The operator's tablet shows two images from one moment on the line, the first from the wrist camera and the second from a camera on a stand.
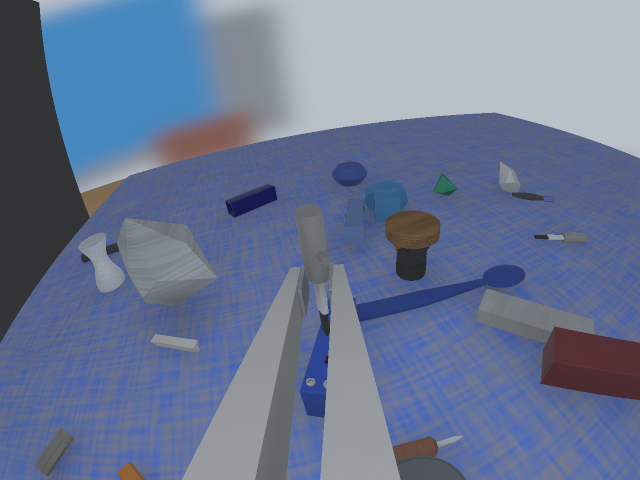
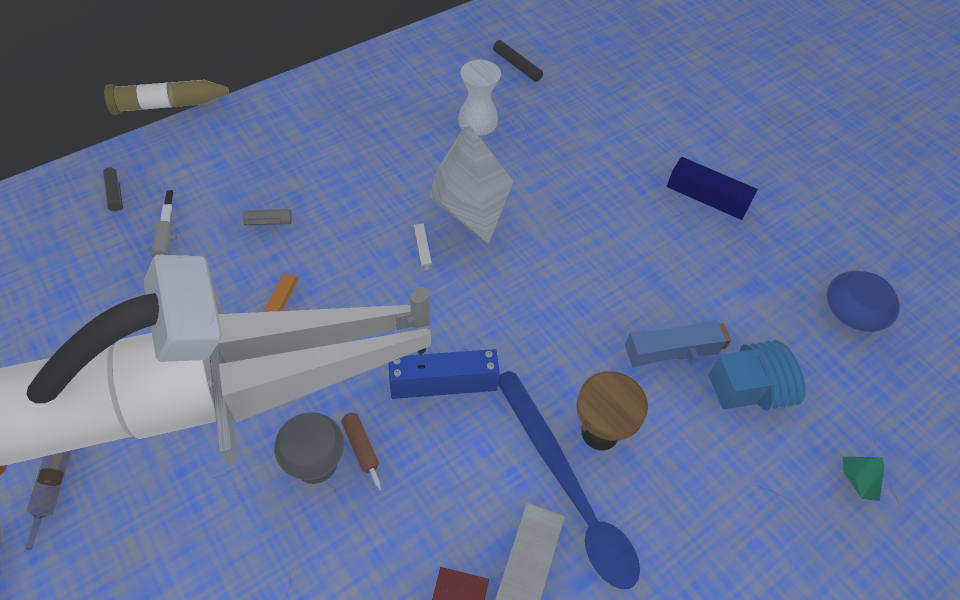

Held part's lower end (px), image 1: (326, 332)
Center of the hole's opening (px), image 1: (327, 359)
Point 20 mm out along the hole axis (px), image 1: (323, 334)
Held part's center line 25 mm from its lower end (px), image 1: (320, 292)
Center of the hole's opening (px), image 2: (421, 366)
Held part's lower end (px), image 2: (421, 352)
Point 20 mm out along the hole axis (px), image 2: (420, 351)
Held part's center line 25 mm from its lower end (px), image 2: (421, 331)
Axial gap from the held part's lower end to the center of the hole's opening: 20.6 mm
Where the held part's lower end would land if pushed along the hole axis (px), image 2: (422, 368)
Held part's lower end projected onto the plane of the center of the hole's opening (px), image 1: (330, 358)
